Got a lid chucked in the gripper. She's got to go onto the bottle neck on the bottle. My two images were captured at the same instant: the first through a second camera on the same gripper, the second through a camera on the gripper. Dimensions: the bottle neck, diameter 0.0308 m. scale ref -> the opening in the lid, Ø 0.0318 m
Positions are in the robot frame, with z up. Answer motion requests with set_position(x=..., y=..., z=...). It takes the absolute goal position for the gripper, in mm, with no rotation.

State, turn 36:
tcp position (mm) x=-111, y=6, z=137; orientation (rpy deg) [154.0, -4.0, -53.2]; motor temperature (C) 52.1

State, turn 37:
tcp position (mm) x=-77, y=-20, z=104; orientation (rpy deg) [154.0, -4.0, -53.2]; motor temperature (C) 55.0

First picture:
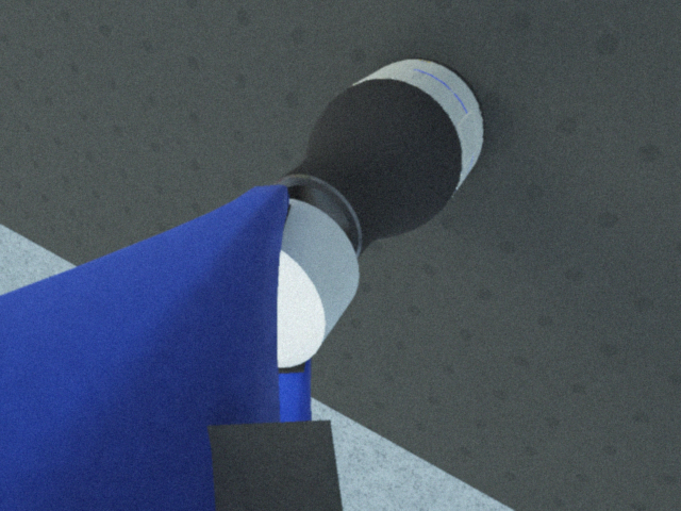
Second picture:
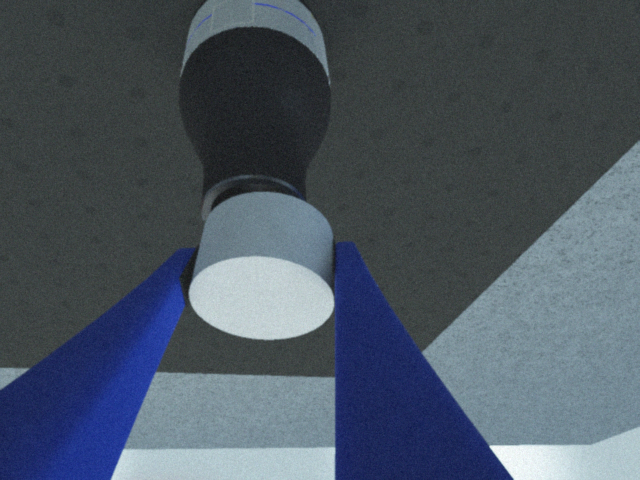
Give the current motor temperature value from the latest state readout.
55.0 C
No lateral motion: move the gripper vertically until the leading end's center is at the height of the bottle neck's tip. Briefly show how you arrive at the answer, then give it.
Now at x=-77, y=-20, z=104
Move by x=0, y=0, z=-10
x: -77 + 0 = -77
y: -20 + 0 = -20
z: 104 - 10 = 94
So: set_position(x=-77, y=-20, z=94)
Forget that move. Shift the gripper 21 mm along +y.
set_position(x=-77, y=1, z=104)
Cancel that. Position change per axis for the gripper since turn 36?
x=34, y=-26, z=-33
